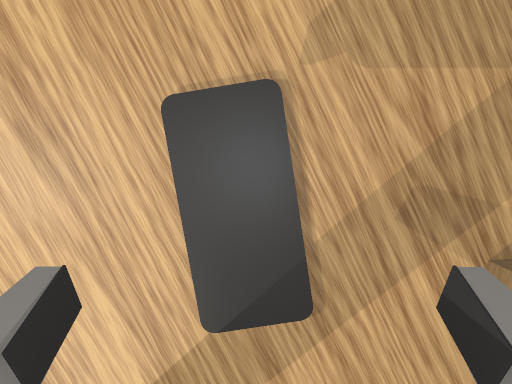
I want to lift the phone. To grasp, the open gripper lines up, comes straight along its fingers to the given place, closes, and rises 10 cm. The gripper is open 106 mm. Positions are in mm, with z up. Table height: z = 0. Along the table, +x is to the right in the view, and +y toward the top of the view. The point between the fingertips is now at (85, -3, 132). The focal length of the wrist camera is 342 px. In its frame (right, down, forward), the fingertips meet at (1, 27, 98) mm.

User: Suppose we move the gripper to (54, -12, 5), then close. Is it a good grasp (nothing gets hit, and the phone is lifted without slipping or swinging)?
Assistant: No

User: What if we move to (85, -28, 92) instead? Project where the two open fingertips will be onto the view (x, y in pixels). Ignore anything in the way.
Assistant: (130, 307) and (387, 307)

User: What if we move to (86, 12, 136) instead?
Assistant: (69, 237) and (459, 237)

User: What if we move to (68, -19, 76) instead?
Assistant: (105, 273) and (337, 273)

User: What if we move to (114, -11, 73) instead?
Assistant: (207, 253) and (438, 253)

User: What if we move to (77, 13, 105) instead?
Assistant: (92, 215) and (385, 215)

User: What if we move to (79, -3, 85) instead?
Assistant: (120, 243) and (370, 243)
